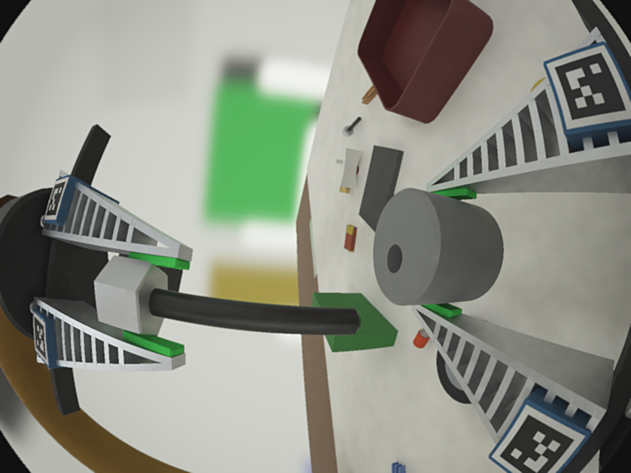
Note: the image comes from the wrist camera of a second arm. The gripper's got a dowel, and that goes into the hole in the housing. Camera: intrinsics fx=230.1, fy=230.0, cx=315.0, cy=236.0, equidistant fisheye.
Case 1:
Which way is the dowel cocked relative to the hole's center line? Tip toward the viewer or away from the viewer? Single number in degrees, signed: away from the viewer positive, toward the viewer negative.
0
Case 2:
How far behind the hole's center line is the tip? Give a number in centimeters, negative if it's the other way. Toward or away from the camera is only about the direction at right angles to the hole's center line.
-0.10
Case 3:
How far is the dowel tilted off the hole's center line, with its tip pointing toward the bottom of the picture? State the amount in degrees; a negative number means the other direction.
1
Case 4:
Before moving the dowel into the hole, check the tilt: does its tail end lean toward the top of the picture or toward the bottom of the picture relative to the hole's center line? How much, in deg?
Up, 1°
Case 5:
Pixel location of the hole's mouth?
(394, 258)
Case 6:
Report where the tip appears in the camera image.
(357, 321)
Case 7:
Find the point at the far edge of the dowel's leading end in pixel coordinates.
(353, 320)
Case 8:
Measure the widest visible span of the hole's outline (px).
29 px
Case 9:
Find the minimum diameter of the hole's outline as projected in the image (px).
15 px
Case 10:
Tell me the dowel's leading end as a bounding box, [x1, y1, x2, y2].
[353, 312, 360, 330]
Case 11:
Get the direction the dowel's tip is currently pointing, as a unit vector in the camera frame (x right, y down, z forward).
[0.97, 0.11, 0.20]
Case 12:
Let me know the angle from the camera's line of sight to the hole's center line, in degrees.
58°
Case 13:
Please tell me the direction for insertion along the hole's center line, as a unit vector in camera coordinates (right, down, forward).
[0.97, 0.10, 0.20]
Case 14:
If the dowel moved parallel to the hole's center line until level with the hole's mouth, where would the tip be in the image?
(394, 319)
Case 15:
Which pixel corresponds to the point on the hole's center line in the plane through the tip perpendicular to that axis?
(358, 256)
